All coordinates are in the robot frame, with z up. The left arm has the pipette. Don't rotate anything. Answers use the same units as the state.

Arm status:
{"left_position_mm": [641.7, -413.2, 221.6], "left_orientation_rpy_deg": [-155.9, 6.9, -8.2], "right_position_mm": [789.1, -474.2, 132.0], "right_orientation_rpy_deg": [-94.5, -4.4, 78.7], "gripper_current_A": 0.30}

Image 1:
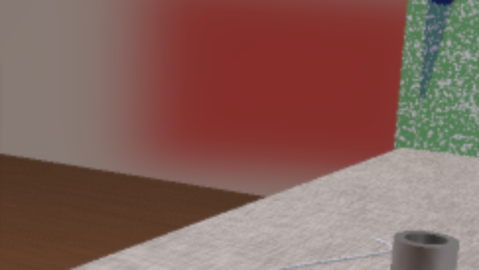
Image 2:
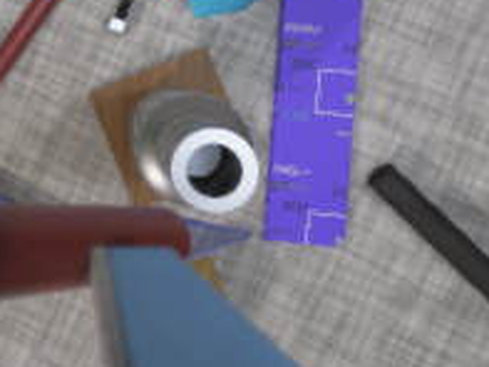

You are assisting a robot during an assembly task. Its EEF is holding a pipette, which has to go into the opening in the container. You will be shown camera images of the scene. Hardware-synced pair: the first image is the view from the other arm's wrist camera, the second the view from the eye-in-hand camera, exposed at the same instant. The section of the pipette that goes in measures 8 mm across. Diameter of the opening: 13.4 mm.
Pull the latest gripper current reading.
0.30 A
